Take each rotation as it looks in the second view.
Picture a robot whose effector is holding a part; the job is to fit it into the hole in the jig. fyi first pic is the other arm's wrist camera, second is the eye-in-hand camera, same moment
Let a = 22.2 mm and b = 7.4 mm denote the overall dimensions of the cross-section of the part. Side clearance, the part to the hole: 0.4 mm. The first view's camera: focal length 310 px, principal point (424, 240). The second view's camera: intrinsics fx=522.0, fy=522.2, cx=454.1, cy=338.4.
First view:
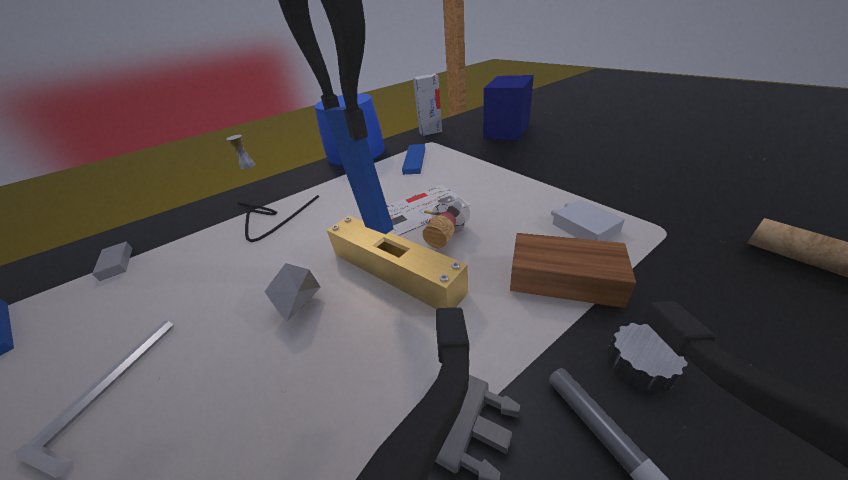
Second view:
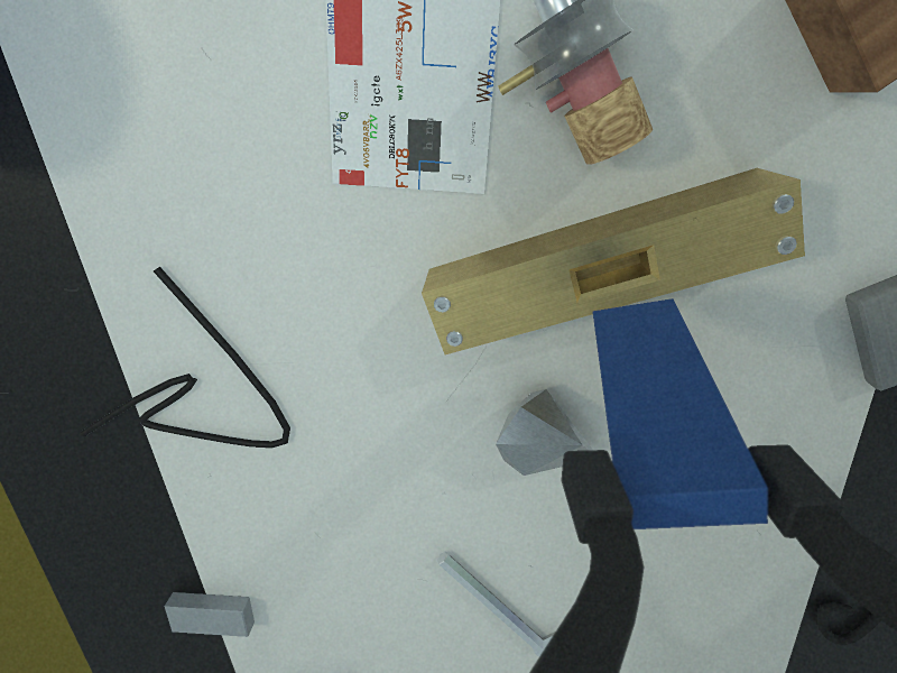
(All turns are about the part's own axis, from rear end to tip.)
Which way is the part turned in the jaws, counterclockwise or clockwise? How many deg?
counterclockwise, 13 deg
